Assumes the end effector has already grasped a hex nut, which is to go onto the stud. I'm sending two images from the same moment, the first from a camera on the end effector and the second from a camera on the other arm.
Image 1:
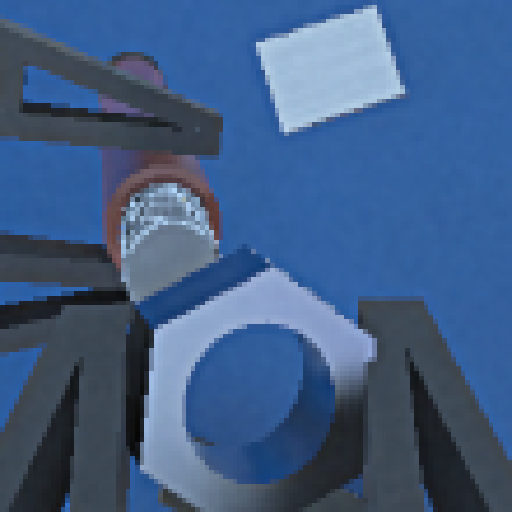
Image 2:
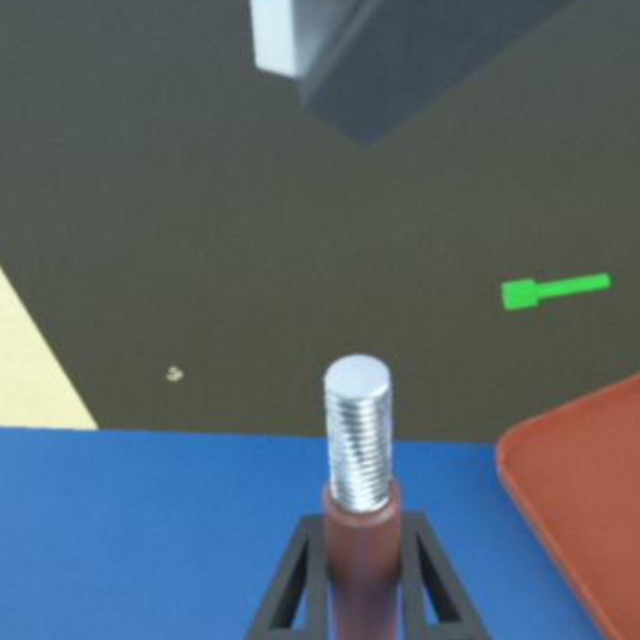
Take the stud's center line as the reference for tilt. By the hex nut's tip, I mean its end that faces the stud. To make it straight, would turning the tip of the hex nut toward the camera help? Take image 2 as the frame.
No
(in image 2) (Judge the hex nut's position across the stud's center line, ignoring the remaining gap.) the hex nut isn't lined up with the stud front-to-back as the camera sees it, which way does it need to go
forward, toward the camera
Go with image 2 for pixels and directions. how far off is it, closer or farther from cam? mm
farther, 1.4 mm
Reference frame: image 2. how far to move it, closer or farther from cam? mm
closer, 1.4 mm
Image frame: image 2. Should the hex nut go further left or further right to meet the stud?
right
